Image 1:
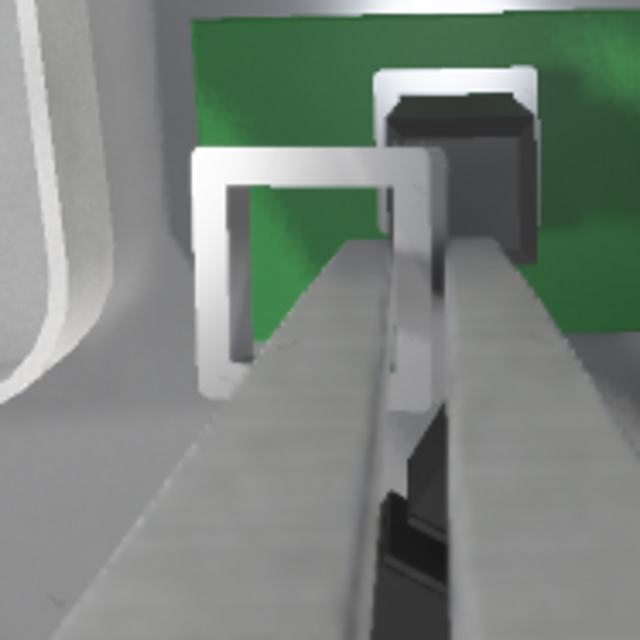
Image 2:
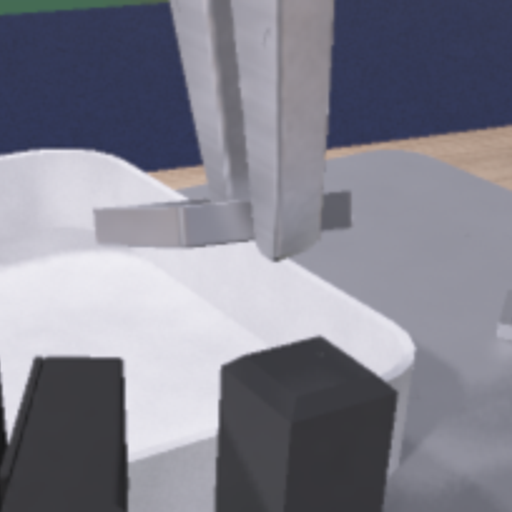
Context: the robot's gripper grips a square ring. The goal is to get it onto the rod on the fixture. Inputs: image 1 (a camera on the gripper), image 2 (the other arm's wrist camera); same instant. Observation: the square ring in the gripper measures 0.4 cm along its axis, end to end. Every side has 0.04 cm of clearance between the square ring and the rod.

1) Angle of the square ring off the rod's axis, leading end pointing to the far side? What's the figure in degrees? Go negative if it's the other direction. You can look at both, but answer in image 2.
-19
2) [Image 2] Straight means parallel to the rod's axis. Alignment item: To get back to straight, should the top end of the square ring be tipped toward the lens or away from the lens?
The top end should be tipped 19° toward the lens.
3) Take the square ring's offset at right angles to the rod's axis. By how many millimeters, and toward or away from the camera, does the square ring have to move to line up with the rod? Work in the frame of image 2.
7.4 mm toward the camera.
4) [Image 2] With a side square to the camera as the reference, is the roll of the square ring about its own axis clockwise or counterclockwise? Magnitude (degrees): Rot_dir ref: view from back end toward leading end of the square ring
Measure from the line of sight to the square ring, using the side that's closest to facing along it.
30 degrees counterclockwise
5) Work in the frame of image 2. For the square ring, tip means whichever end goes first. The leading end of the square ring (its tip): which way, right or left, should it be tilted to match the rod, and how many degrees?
Left, 7°
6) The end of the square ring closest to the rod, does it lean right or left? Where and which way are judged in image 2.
It leans right.
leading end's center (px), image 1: (329, 272)
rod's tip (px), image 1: (462, 195)
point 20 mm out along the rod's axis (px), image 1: (465, 221)
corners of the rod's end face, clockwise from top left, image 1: (403, 139), (518, 136), (519, 249), (407, 252)
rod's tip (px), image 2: (309, 364)
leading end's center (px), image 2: (220, 237)
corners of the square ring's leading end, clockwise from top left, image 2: (93, 245), (251, 227), (356, 229), (182, 249)
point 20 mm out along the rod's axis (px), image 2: (323, 208)
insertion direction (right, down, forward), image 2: [-0.02, 0.85, 0.53]
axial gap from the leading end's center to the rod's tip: 12.8 mm
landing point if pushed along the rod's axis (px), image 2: (216, 331)
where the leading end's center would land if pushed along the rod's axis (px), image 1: (340, 251)
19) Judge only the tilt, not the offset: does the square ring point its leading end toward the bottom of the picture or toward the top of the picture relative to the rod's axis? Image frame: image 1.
down
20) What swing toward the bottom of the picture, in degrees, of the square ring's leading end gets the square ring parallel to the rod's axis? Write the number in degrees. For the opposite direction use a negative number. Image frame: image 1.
-4
